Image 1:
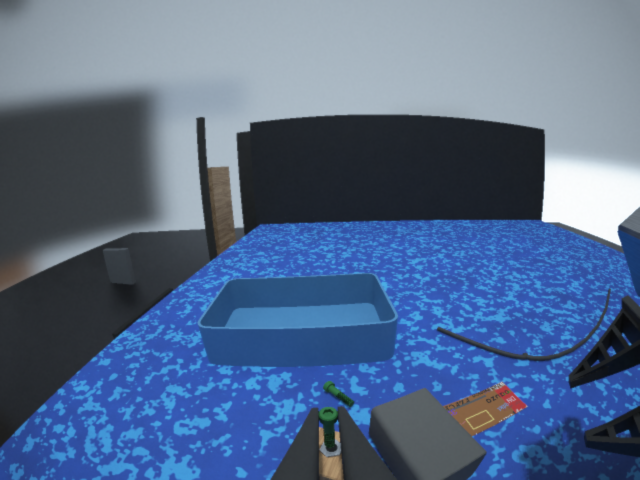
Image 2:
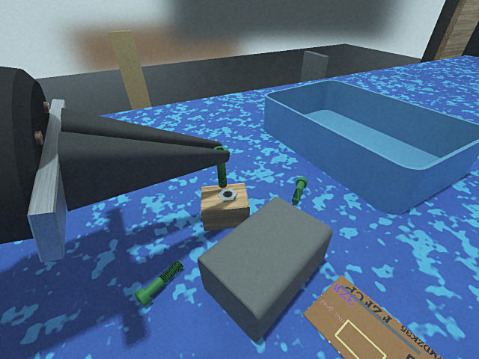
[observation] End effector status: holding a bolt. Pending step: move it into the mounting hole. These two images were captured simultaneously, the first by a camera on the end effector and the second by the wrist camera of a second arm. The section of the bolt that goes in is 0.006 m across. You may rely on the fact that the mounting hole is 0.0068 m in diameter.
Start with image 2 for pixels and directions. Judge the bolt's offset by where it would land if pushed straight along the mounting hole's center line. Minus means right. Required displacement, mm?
-3.0 mm
